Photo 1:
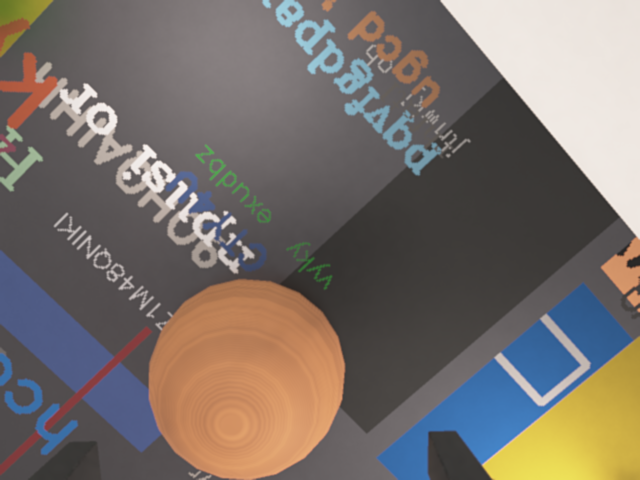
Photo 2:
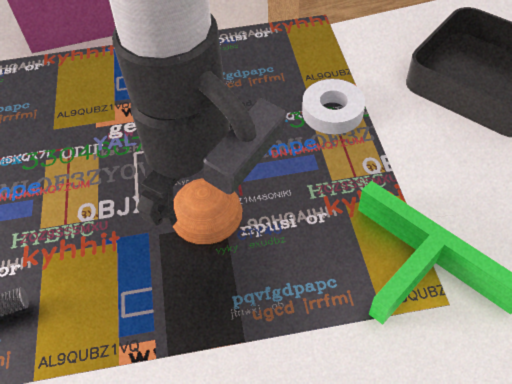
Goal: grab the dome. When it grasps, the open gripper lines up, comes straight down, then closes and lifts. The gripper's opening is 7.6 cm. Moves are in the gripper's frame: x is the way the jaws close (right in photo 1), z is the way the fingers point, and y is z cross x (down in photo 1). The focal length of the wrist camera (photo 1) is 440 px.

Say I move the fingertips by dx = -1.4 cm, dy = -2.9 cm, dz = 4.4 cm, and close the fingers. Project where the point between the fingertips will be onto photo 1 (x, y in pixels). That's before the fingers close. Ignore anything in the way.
[233, 288]

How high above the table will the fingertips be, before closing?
2.2 cm

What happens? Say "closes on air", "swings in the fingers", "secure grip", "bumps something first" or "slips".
closes on air
